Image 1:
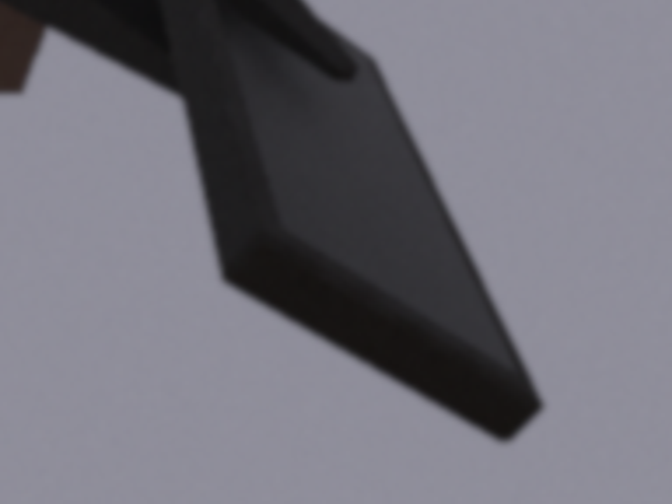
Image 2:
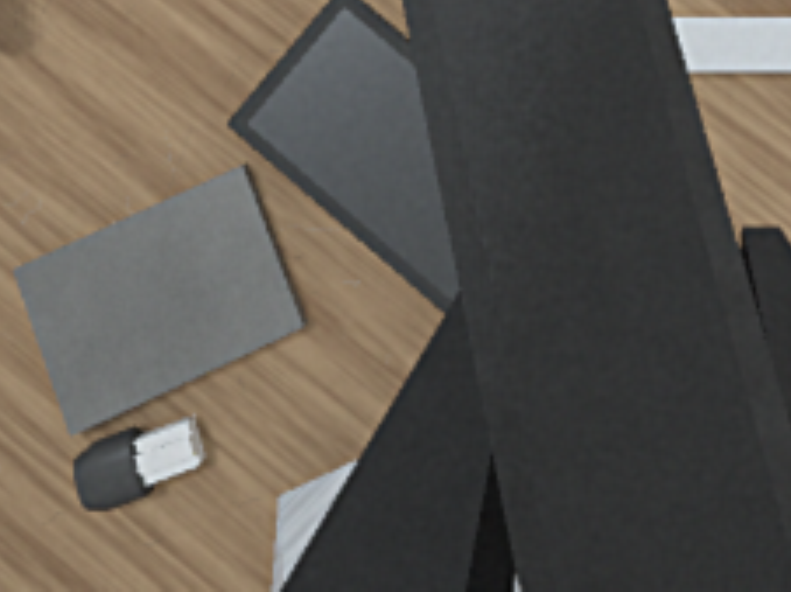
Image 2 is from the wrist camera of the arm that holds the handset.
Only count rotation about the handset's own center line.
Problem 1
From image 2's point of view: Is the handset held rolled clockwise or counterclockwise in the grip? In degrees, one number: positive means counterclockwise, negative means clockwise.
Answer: 15
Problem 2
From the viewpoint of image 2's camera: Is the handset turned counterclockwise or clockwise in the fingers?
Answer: counterclockwise
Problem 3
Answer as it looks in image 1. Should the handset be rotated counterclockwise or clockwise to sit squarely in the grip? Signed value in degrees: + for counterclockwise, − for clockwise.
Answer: 15
